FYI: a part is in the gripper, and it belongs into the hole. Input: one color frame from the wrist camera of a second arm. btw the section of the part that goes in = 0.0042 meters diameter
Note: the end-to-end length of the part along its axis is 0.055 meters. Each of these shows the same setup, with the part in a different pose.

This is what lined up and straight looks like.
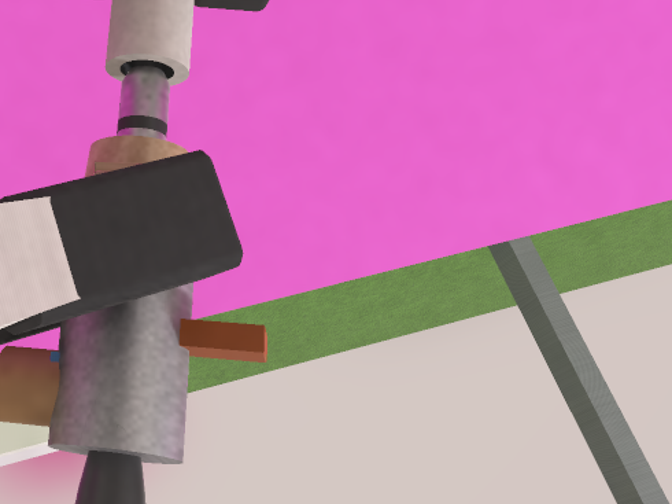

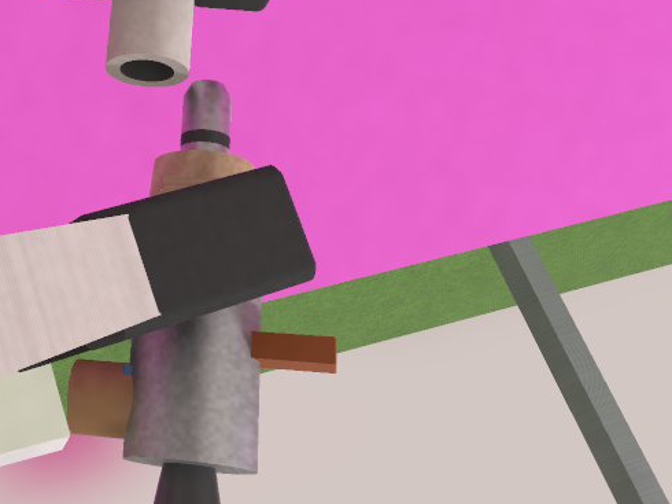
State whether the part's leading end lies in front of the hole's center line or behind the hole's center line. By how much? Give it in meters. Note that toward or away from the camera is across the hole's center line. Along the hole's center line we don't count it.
Behind, 0.0020 m
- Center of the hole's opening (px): [146, 71]
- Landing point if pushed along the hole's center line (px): [208, 84]

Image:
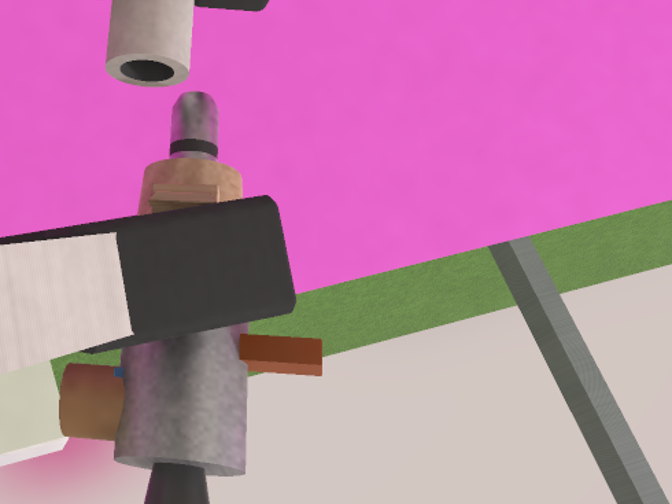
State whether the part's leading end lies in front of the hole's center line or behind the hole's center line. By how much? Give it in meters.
Behind, 0.0049 m
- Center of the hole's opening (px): [146, 71]
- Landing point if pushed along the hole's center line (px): [196, 96]

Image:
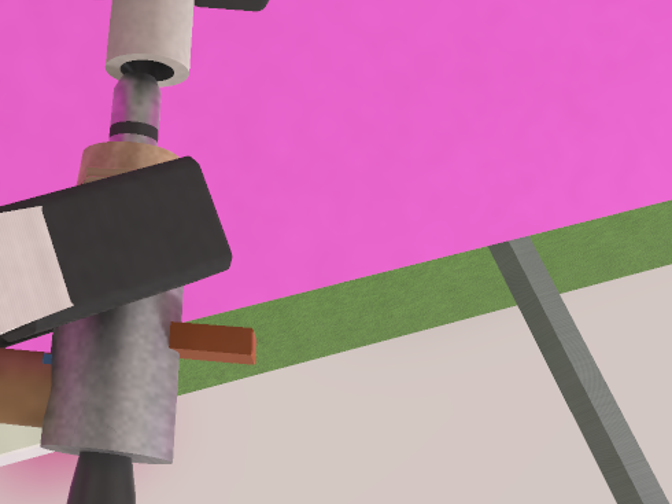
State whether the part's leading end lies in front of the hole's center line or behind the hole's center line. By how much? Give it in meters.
Behind, 0.0016 m
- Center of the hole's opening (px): [146, 71]
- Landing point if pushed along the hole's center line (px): [138, 77]

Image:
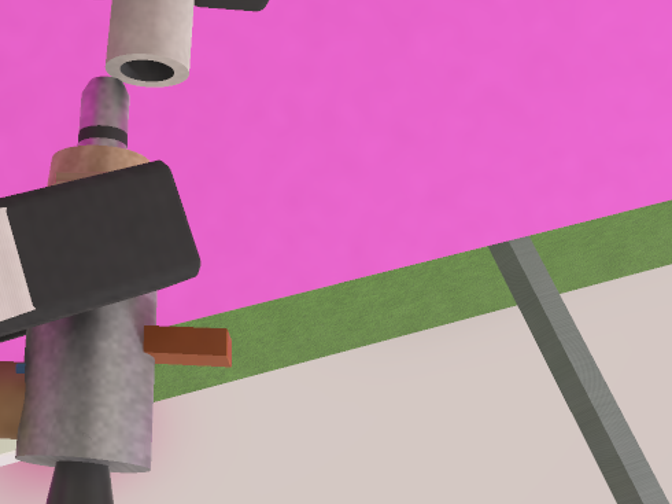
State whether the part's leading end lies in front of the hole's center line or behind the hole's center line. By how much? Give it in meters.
Behind, 0.0009 m
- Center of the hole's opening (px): [146, 71]
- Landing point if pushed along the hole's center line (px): [107, 71]

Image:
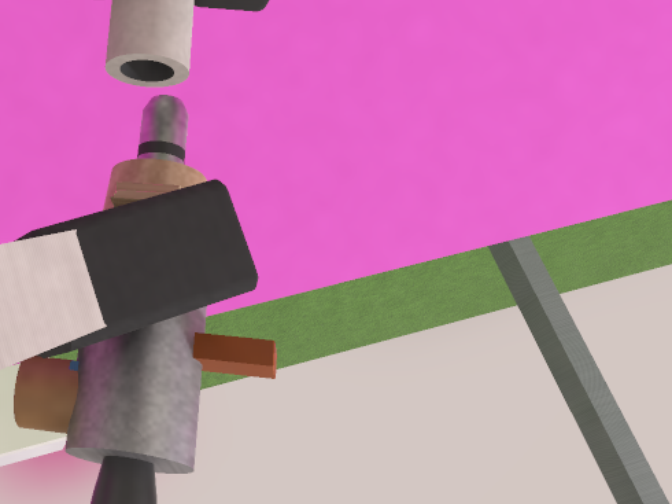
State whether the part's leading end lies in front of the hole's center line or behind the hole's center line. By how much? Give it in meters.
Behind, 0.0063 m
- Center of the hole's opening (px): [146, 71]
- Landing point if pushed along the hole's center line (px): [167, 99]

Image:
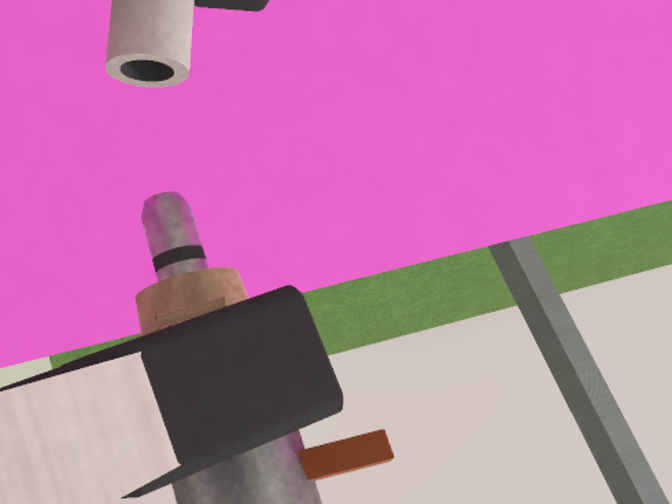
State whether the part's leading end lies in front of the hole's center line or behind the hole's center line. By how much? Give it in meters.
Behind, 0.0002 m
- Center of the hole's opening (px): [146, 71]
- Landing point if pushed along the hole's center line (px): [170, 73]

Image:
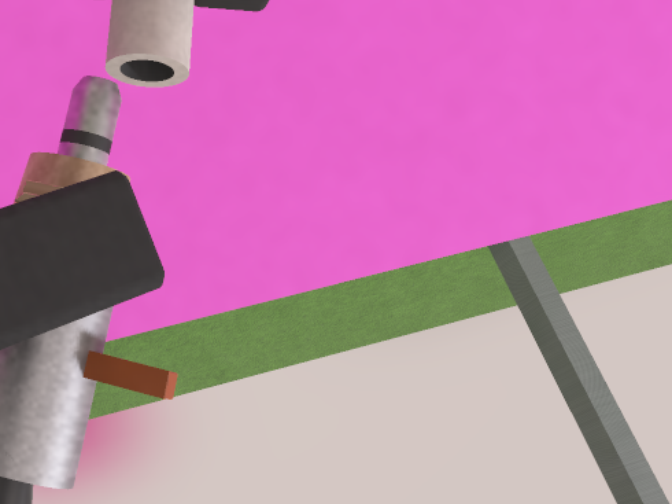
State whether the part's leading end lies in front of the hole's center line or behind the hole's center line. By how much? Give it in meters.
In front, 0.0031 m
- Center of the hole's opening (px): [146, 71]
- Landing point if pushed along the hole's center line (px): [103, 52]
